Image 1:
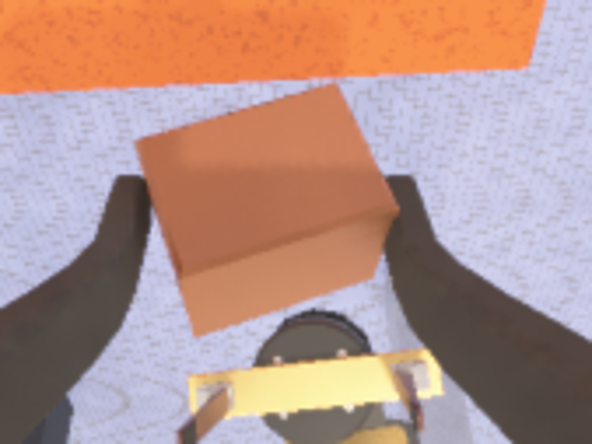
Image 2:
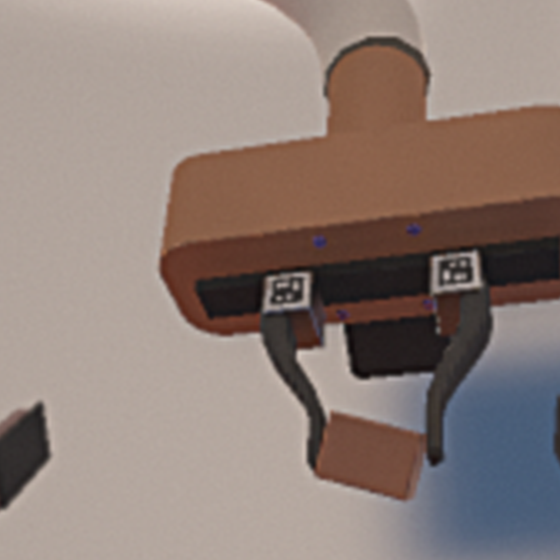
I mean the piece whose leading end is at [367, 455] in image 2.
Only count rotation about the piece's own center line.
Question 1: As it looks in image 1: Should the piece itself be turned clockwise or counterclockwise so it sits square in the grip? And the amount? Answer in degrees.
clockwise, 19.3 deg
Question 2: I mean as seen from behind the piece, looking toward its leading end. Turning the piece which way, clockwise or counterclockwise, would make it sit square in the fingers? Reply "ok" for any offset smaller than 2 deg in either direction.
clockwise
